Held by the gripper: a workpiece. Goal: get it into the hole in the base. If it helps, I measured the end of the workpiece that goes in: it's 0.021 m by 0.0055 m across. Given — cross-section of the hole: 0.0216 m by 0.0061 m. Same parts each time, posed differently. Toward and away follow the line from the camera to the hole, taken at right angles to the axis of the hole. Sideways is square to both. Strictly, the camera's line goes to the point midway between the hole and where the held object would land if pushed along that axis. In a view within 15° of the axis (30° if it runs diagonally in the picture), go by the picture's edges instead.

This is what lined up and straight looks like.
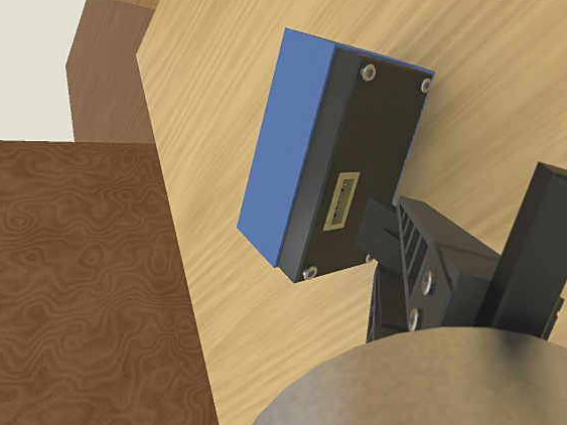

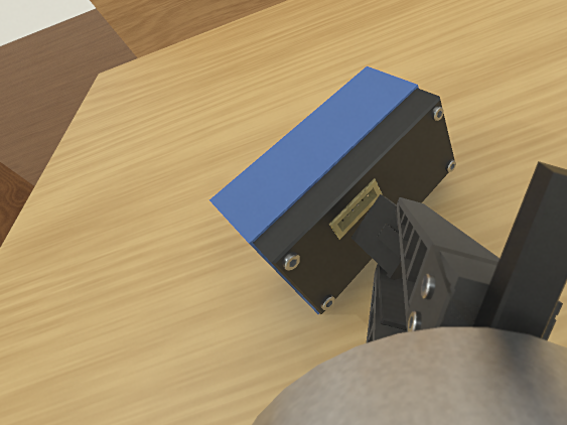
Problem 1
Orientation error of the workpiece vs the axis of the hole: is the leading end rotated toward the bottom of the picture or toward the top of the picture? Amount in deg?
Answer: Up, 4°
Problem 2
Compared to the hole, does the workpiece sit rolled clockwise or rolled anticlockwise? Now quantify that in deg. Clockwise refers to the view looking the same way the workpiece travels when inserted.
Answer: Anticlockwise, 22°
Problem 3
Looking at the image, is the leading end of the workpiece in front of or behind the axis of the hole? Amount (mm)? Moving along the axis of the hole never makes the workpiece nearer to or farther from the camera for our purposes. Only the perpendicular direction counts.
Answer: In front, 0.2 mm
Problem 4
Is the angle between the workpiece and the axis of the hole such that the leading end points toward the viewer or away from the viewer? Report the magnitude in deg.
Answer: Away, 4°
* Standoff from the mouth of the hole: 6.9 mm
